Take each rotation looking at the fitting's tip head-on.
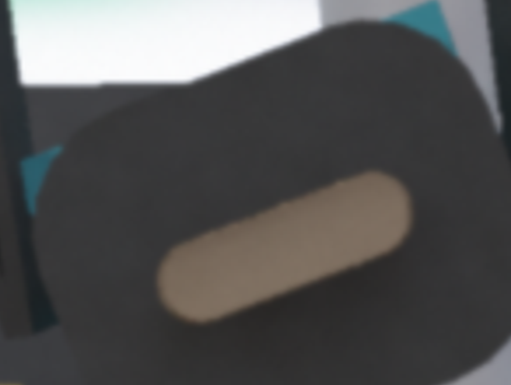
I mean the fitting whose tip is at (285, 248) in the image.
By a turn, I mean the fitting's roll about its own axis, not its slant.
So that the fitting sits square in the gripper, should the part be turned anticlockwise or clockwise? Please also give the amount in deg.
13.4° clockwise
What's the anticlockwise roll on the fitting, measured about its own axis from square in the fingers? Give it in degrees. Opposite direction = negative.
13.4
